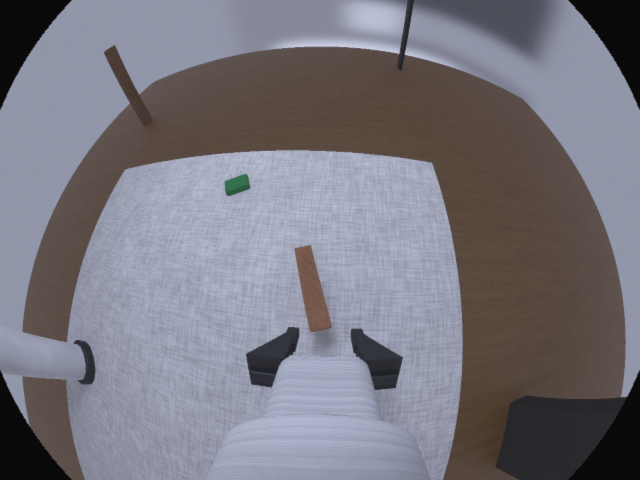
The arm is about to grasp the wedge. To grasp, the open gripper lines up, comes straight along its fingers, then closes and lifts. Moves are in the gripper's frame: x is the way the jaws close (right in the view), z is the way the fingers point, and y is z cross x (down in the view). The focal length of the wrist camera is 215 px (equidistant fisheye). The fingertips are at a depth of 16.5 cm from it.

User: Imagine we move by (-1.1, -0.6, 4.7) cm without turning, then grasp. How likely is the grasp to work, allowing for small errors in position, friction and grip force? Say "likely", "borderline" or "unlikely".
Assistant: borderline

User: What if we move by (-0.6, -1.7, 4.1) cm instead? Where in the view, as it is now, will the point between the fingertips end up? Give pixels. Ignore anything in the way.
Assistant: (319, 297)

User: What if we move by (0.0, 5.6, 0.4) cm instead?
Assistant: (323, 379)

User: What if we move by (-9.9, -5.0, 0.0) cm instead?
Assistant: (209, 268)

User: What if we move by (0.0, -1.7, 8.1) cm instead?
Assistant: (326, 285)
